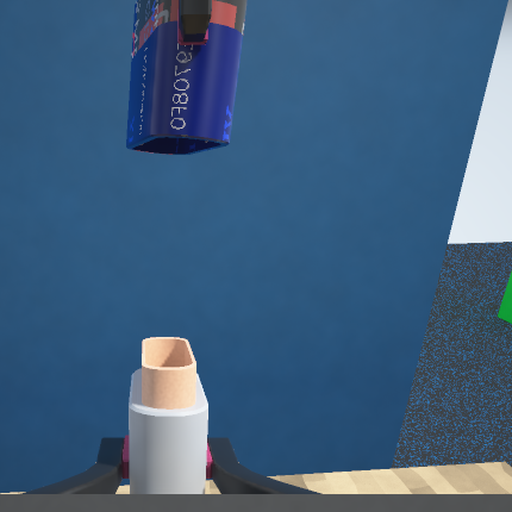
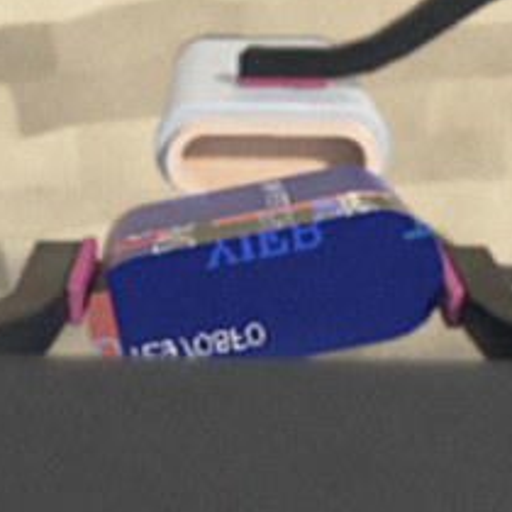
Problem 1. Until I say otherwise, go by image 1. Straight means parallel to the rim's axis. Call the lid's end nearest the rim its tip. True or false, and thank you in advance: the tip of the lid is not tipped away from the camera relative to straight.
False
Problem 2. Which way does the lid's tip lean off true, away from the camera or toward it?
Away
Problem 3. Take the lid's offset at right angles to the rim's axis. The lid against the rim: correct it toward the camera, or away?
toward the camera
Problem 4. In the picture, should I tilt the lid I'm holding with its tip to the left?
No
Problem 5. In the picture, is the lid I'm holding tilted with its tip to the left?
Yes
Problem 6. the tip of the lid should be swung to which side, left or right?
right
